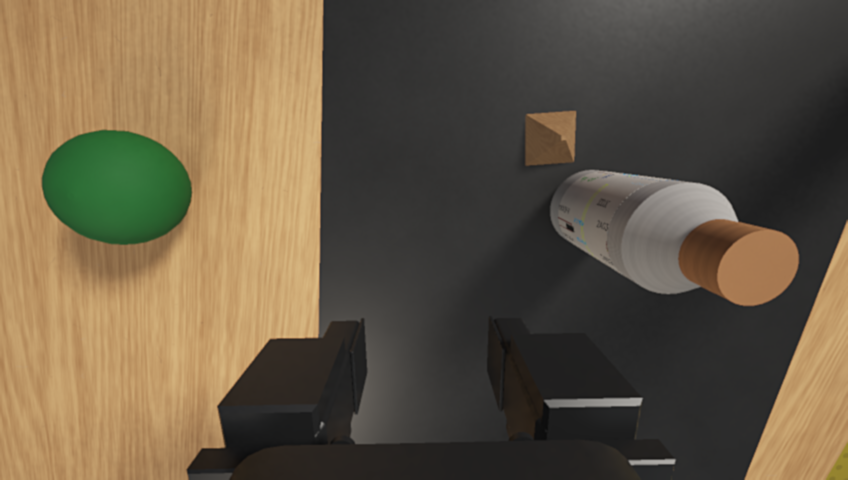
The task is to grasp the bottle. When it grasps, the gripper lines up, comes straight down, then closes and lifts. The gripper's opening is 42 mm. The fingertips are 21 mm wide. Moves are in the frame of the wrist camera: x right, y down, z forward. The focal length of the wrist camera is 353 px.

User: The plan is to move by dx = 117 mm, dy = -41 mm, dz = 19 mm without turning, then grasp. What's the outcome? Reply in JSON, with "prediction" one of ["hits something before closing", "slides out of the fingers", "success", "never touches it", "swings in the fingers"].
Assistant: {"prediction": "success"}
